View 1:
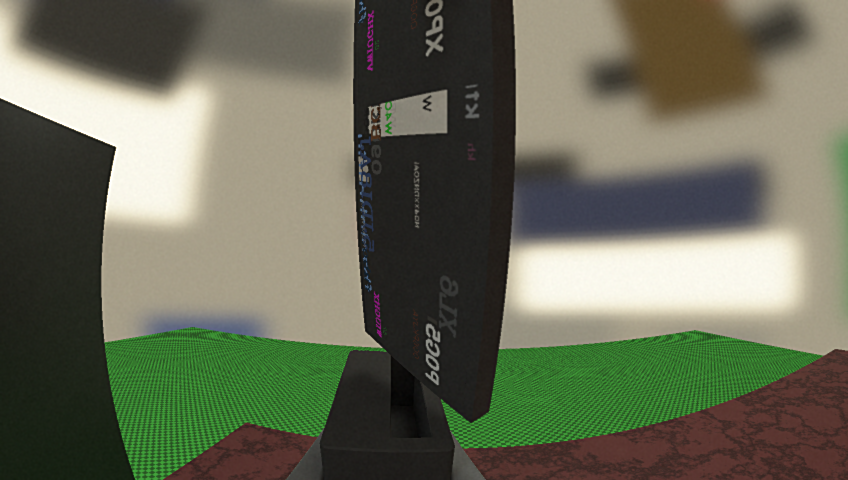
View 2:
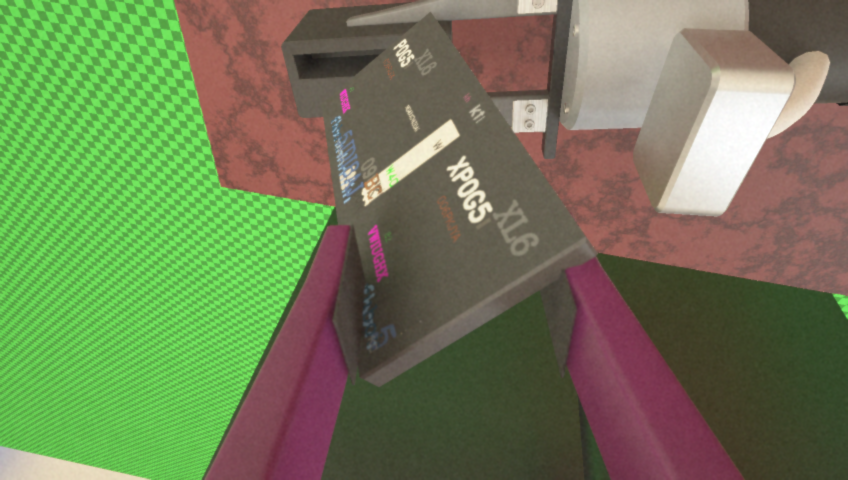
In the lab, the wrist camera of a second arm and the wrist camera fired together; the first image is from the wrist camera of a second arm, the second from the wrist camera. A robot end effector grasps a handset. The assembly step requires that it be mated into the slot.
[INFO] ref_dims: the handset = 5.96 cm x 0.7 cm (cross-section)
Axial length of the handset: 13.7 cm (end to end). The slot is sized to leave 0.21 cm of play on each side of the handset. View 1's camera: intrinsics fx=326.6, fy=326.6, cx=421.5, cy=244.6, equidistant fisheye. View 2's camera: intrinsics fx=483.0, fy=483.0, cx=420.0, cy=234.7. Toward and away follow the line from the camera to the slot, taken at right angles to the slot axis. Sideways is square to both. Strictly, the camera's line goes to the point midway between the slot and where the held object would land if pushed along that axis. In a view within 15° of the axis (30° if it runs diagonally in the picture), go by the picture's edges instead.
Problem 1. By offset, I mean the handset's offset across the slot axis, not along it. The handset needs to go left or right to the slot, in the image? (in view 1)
Left
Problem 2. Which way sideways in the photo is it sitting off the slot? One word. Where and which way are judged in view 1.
right
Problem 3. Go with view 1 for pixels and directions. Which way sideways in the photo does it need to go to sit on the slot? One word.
left
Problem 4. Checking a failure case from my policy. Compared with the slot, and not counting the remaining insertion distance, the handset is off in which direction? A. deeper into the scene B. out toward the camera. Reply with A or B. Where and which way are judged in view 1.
B
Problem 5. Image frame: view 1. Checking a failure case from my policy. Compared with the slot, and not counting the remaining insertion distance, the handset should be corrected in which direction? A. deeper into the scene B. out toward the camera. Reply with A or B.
A
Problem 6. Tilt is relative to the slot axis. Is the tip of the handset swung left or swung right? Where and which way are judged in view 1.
It's swung right.
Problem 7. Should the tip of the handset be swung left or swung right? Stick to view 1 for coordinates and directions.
It should be swung left.
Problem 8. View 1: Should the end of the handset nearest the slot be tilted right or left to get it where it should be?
left
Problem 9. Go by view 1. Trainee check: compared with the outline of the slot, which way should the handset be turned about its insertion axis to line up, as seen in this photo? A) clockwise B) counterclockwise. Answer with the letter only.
A
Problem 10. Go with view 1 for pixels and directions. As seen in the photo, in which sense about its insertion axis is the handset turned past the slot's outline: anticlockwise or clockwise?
anticlockwise
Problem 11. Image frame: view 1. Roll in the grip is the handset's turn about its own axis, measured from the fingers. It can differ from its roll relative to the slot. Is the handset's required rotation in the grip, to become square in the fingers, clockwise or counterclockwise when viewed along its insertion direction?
Clockwise
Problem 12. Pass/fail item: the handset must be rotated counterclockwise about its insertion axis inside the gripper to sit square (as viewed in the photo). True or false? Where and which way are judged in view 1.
False
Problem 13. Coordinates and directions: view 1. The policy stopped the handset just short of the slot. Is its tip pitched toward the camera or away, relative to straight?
Its tip is pitched away from the camera.
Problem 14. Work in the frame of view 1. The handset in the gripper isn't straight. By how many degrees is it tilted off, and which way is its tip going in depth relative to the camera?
15°, tip away from the camera
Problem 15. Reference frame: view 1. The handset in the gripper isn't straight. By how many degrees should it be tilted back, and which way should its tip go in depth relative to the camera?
15°, tip toward the camera
